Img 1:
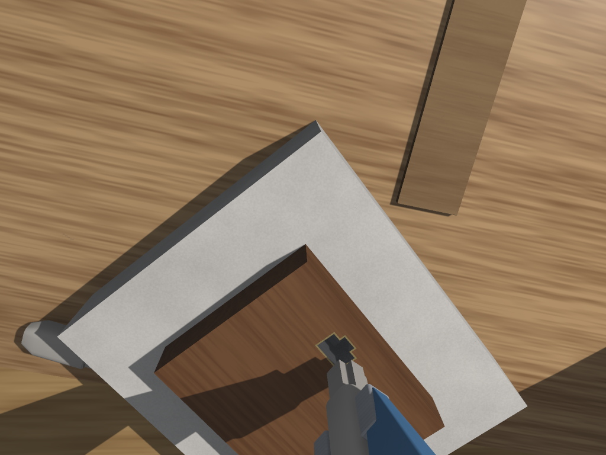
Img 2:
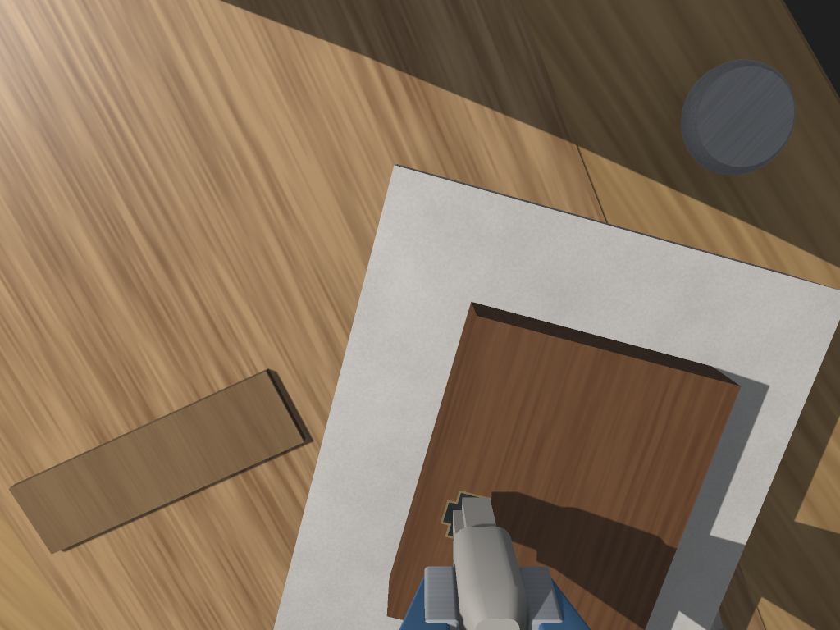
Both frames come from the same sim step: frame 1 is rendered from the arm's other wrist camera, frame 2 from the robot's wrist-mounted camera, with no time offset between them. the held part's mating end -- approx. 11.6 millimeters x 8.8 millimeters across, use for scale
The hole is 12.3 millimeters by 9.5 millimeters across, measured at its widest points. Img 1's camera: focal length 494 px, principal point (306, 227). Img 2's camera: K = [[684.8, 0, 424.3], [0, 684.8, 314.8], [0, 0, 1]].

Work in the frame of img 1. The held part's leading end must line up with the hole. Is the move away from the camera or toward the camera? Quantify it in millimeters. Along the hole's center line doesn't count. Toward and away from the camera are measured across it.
Toward, 3.9 mm

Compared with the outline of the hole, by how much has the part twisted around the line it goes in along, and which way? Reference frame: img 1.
Anticlockwise, 15°.

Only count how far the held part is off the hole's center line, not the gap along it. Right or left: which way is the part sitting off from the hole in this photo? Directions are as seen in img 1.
right
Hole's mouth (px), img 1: (336, 351)
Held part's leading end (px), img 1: (346, 374)
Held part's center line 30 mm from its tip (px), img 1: (358, 439)
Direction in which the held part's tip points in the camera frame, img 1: [-0.03, -0.32, 0.95]
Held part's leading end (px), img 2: (475, 519)
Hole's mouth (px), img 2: (468, 517)
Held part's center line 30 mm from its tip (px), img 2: (489, 596)
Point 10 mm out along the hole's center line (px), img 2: (471, 538)
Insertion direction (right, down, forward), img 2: [-0.01, -0.22, 0.97]
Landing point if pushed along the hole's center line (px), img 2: (472, 501)
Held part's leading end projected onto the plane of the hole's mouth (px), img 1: (343, 360)

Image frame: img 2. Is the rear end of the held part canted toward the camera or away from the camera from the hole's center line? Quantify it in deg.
0 degrees
